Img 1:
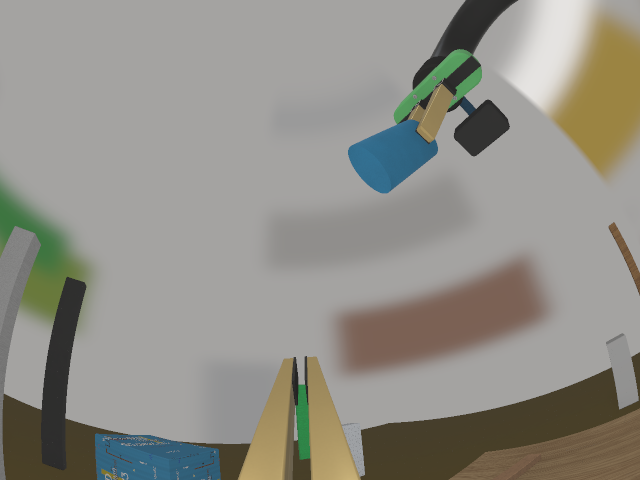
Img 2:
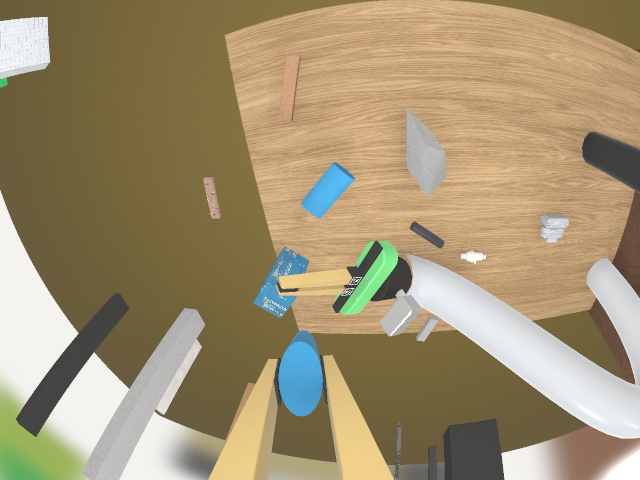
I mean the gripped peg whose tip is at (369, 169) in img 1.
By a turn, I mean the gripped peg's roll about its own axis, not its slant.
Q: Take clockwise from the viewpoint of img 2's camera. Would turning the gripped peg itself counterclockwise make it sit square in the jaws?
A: yes

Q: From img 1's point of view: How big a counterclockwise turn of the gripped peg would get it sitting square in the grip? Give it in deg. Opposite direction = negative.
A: -4

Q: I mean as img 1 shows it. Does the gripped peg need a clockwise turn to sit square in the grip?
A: yes

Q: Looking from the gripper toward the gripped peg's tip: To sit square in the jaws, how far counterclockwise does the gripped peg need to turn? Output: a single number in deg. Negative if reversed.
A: +4
